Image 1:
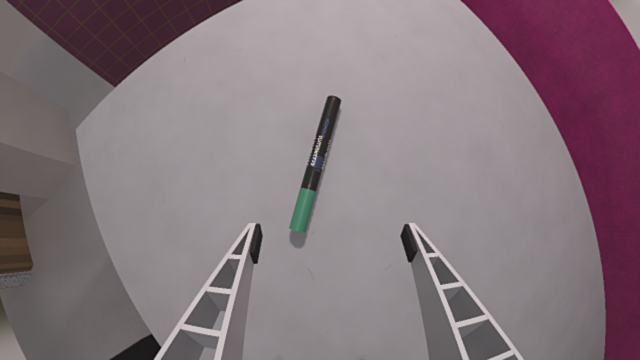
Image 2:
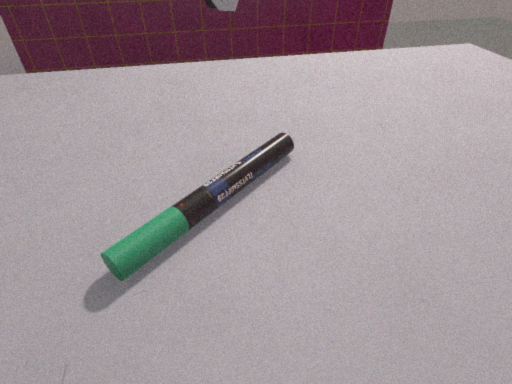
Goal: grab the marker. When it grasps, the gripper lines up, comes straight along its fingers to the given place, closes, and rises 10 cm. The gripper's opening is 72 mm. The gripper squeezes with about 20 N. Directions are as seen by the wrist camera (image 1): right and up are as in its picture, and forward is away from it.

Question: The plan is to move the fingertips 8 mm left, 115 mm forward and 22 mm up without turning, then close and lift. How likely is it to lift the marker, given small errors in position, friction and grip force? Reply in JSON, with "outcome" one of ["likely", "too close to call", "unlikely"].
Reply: {"outcome": "likely"}
